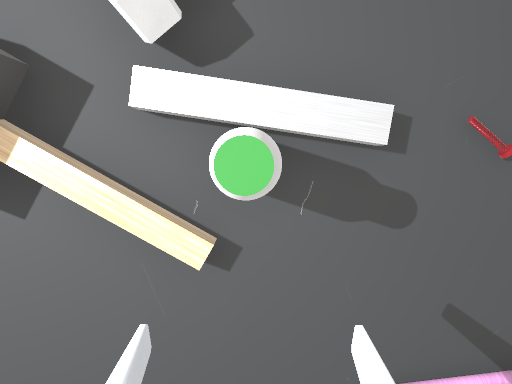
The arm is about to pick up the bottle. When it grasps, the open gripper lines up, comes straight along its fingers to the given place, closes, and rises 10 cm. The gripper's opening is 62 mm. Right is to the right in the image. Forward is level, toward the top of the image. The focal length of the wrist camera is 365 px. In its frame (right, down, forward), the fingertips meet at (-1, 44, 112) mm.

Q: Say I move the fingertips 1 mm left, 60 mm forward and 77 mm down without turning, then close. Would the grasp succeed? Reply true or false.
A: true

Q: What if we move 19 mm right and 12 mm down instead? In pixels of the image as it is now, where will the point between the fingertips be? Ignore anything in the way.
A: (308, 318)
